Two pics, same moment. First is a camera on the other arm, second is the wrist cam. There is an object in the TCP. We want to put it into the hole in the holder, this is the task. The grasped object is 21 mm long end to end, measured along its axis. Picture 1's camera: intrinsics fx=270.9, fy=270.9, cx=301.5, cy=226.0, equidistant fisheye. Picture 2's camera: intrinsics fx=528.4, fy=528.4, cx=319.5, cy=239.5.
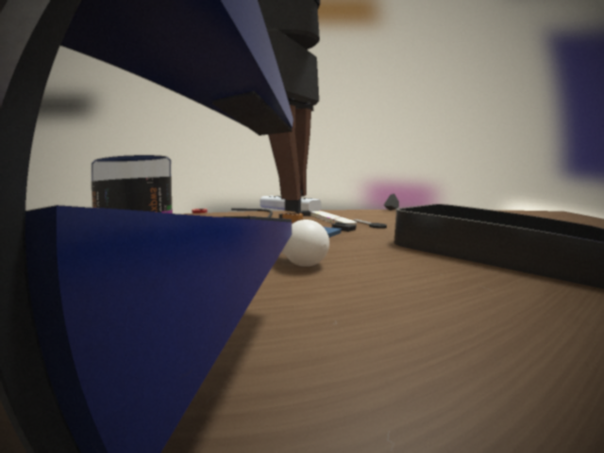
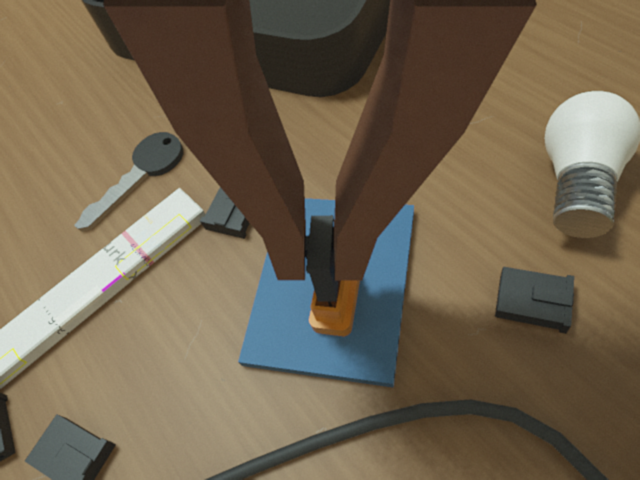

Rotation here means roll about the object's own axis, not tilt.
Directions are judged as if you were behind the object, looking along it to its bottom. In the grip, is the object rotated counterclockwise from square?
No
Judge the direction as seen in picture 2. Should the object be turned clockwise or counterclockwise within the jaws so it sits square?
Counterclockwise
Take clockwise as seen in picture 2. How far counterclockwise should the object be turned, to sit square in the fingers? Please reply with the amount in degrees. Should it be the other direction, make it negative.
4
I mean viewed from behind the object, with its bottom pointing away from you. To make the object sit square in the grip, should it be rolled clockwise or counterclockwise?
Counterclockwise
